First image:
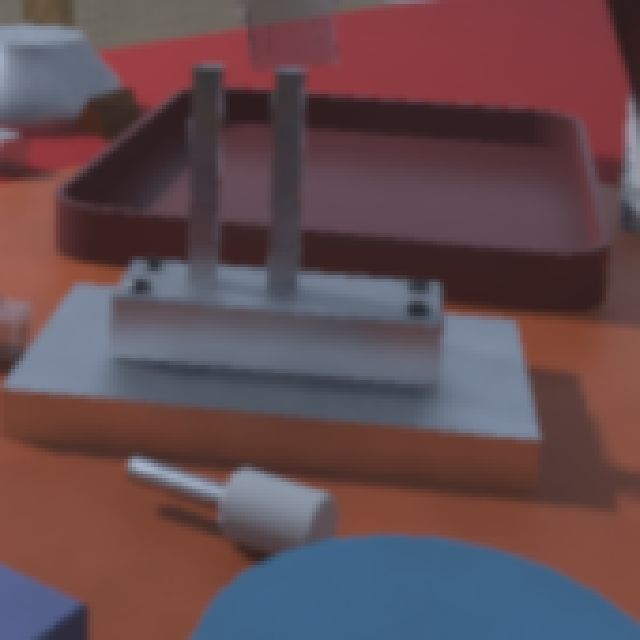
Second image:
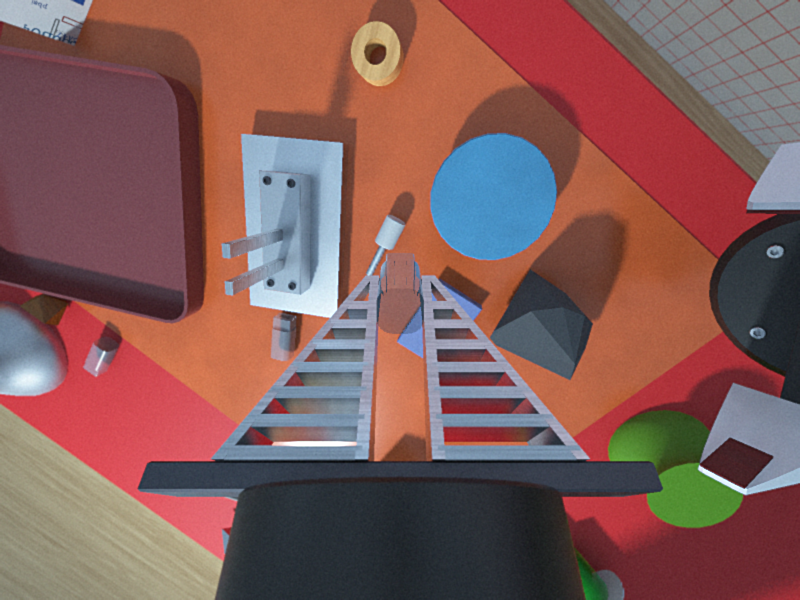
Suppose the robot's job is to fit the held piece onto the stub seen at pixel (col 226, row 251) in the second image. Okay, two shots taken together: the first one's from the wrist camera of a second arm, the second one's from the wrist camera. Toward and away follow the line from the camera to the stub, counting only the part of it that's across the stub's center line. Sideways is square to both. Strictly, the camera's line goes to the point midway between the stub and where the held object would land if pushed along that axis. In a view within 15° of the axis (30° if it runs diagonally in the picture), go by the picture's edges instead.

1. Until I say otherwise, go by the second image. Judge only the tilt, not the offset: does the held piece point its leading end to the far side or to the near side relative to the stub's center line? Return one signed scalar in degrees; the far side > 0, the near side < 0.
4.7

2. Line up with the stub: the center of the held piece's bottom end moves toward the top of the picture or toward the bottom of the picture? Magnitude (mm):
40 mm up

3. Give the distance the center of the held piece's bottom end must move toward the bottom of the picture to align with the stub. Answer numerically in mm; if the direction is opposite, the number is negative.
-40

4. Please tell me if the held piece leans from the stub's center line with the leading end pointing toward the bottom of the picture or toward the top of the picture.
Up

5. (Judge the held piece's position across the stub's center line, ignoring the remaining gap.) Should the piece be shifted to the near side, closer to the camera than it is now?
No

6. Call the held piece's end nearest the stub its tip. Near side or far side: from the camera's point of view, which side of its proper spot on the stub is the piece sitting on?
Near side
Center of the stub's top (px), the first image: (290, 69)
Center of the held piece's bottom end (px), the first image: (295, 56)
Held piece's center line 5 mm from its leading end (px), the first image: (291, 27)
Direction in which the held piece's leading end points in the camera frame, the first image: [0.13, 0.95, 0.30]
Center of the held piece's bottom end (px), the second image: (400, 269)
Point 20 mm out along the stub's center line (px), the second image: (195, 260)
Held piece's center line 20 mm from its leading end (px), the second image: (400, 292)
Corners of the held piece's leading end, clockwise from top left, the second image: (386, 252), (414, 252), (413, 285), (386, 285)
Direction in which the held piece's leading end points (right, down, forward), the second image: [0.00, -0.44, 0.90]
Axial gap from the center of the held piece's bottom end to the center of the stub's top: 19 mm
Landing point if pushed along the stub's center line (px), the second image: (407, 258)
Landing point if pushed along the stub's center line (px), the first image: (290, 173)
